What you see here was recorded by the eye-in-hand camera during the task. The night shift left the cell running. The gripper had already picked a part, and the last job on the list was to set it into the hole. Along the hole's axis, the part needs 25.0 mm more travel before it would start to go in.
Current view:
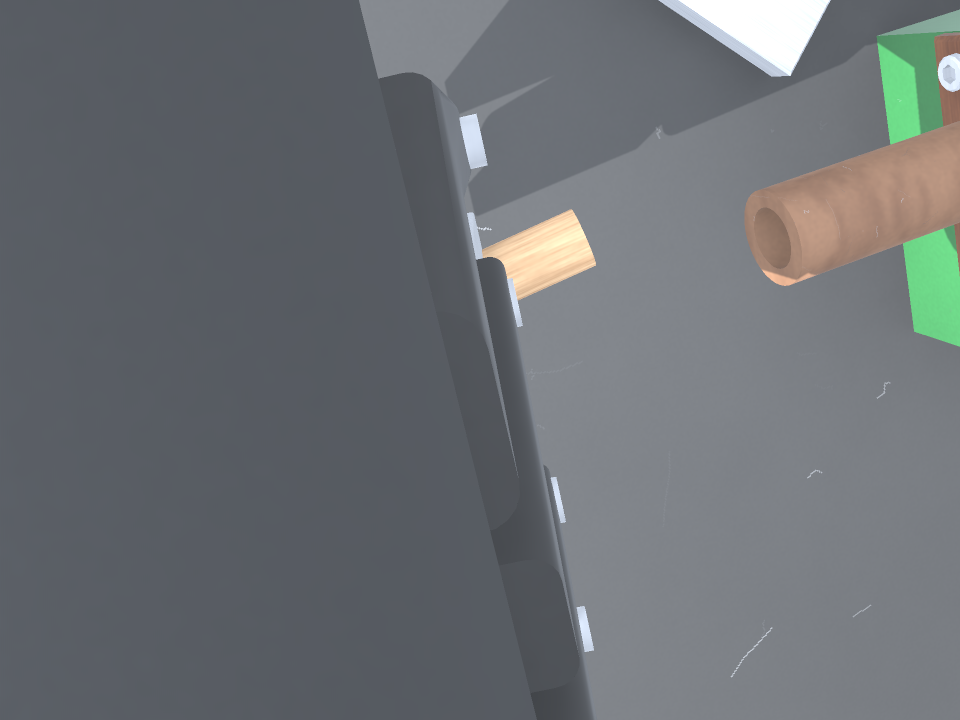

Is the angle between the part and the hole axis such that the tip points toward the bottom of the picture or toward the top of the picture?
Up
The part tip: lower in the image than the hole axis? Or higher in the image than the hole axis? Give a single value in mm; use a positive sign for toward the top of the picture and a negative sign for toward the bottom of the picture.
+8
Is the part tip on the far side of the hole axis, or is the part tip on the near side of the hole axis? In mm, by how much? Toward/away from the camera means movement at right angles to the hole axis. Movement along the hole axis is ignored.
Far side, 2 mm
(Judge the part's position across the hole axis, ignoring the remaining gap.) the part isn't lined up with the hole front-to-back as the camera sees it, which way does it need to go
forward, toward the camera
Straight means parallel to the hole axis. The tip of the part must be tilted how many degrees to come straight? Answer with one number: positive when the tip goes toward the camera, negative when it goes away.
-15°
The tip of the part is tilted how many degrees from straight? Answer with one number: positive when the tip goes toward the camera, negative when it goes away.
+15°
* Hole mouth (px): (772, 238)
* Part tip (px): (583, 237)
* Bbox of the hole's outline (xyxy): [754, 207, 790, 268]
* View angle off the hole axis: 61°
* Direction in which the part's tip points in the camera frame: [0.91, -0.41, -0.07]
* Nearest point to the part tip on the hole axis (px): (608, 296)
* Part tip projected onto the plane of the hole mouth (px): (746, 181)
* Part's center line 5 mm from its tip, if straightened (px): (549, 248)
